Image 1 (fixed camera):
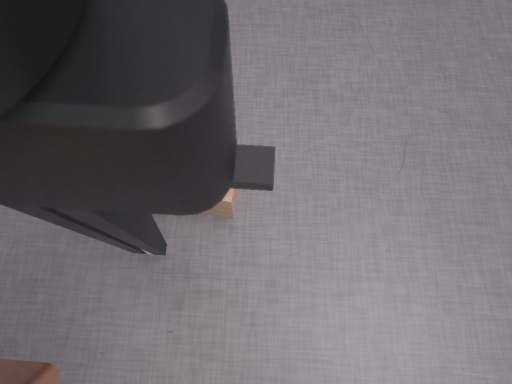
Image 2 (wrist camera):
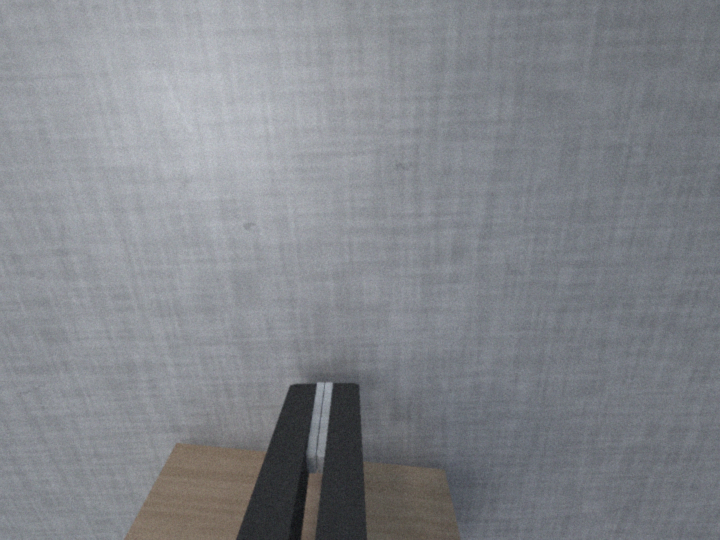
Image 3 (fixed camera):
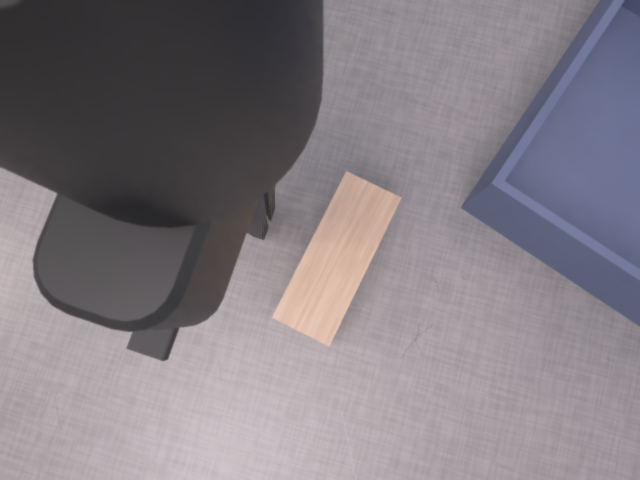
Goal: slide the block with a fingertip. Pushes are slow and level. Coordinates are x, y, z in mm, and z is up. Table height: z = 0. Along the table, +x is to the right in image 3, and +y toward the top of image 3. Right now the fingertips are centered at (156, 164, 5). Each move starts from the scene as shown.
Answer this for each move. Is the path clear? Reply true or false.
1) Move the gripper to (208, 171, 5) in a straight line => false
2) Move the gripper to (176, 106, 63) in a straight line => true
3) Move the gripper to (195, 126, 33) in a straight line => false
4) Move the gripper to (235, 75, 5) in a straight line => false
